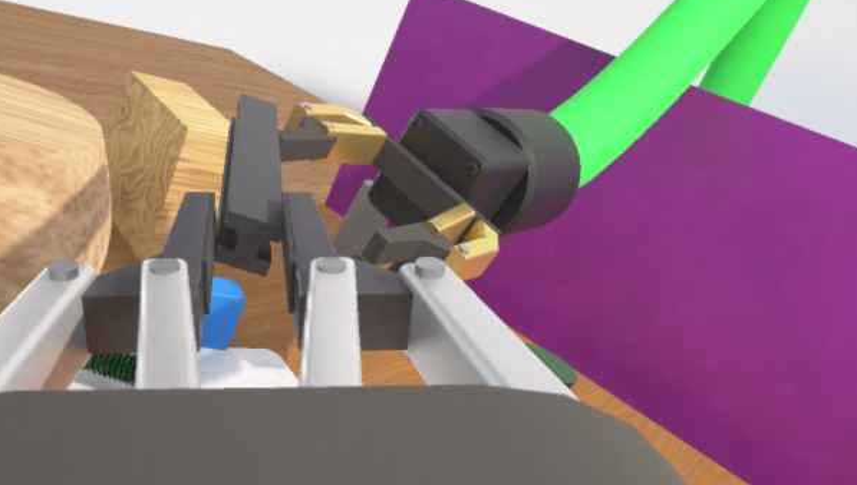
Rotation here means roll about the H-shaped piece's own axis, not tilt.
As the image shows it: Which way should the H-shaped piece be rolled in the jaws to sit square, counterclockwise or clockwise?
Counterclockwise
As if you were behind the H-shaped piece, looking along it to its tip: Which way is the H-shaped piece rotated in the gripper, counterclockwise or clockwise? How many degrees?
Clockwise, 19°
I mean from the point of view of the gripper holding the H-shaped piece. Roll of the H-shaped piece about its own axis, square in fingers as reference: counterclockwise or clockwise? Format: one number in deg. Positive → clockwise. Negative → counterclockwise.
19
